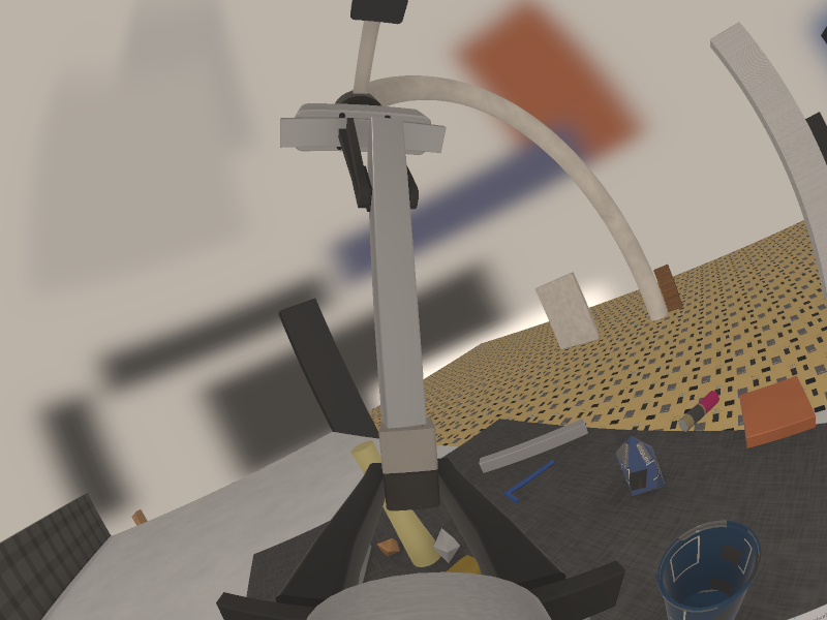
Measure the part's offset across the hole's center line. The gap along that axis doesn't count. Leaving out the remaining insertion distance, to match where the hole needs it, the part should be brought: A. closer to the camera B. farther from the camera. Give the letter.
B
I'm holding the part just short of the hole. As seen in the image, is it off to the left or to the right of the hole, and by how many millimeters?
To the left, 1.3 mm
